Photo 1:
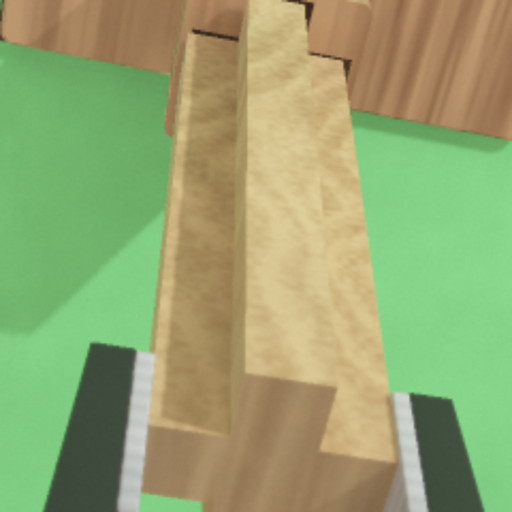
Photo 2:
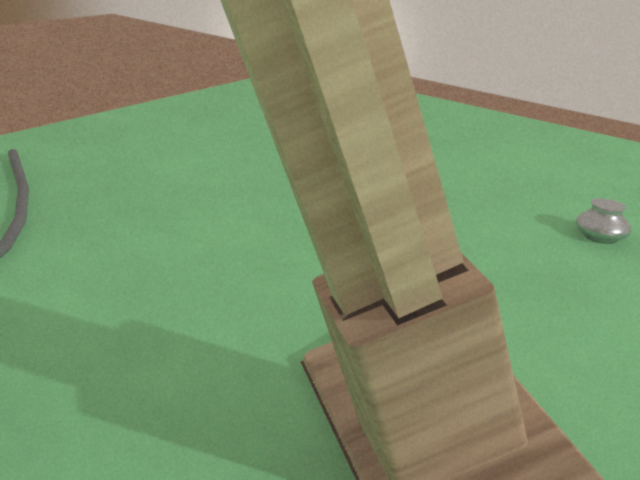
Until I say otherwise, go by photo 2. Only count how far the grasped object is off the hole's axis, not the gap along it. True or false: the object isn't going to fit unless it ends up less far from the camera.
True
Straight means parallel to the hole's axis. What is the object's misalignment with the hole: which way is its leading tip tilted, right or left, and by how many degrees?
Right, 2 degrees
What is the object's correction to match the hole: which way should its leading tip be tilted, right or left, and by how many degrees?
Left, 2 degrees
